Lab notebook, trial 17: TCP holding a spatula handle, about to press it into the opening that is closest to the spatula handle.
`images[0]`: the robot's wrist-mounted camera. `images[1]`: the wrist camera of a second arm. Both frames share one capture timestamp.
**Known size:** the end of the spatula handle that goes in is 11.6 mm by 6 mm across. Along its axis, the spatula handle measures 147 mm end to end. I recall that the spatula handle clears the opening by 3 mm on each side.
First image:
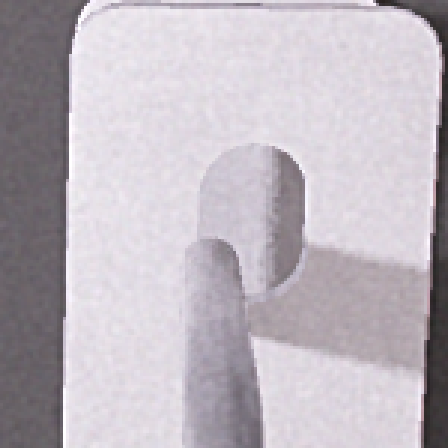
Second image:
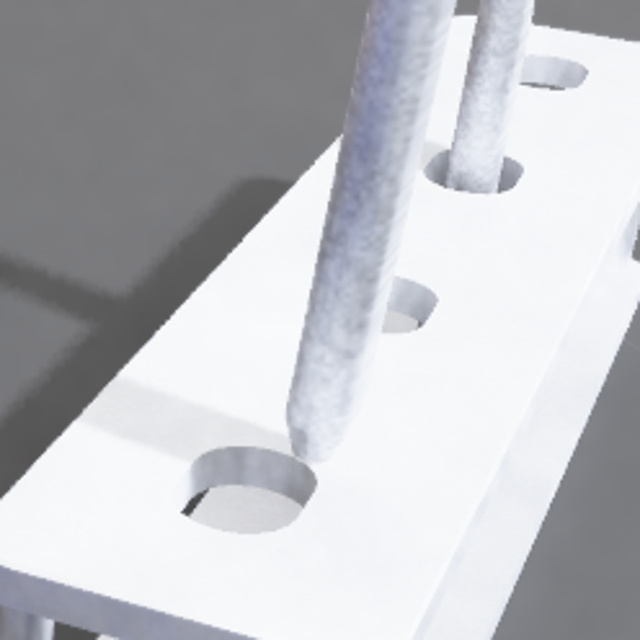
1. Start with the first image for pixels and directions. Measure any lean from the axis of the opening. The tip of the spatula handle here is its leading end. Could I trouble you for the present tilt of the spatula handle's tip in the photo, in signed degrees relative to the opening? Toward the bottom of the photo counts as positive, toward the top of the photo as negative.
-3°
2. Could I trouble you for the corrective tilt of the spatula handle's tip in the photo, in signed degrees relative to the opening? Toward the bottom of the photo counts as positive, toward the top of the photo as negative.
+3°
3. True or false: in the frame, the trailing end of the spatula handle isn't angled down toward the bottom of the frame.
False
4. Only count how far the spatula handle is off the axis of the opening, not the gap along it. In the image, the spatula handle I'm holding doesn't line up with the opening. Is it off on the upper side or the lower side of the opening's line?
lower
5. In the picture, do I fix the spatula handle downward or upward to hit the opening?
Fix it upward in the picture.
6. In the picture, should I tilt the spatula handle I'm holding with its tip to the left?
Yes
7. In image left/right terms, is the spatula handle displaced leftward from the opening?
Yes
